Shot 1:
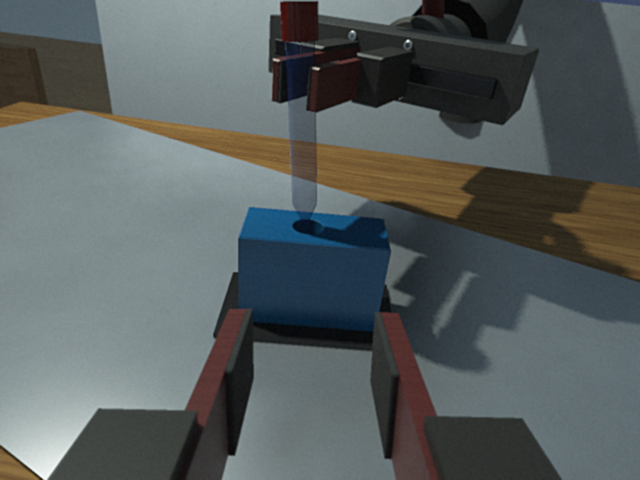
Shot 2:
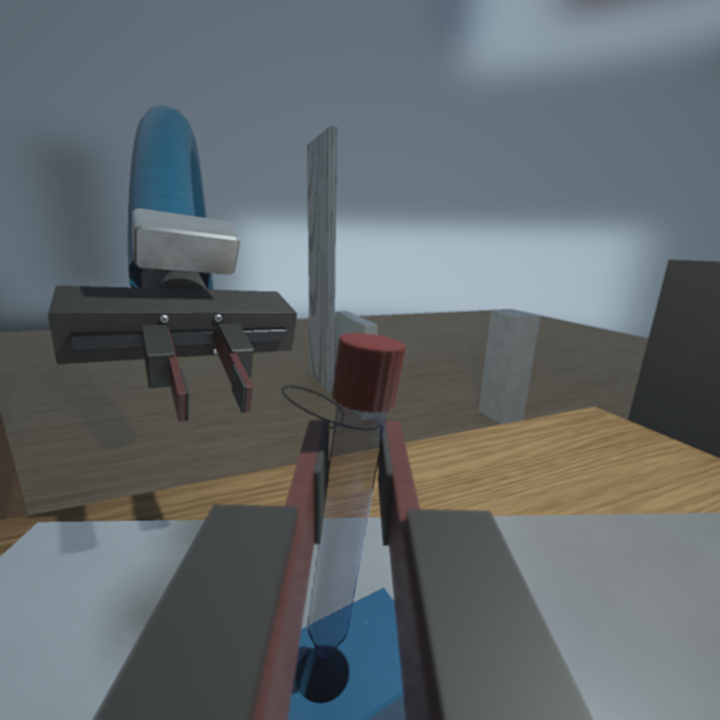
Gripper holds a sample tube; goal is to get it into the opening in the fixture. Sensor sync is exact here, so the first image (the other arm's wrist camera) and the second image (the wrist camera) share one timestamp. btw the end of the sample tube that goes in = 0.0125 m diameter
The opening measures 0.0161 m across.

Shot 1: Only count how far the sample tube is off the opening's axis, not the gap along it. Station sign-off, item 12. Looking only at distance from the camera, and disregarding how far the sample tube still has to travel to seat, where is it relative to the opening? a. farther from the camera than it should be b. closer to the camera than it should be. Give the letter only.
b
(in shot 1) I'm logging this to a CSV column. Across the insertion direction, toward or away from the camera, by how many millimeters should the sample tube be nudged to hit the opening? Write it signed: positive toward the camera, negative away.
-2.5
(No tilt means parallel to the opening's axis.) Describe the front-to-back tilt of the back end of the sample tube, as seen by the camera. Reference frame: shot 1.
Leaning away from the camera
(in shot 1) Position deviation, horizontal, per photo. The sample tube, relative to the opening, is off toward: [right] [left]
Left
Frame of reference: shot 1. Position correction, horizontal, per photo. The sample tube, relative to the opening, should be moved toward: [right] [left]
Right
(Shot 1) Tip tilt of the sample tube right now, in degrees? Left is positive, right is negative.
-6°
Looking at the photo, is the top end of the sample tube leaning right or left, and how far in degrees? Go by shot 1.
Left, 6°
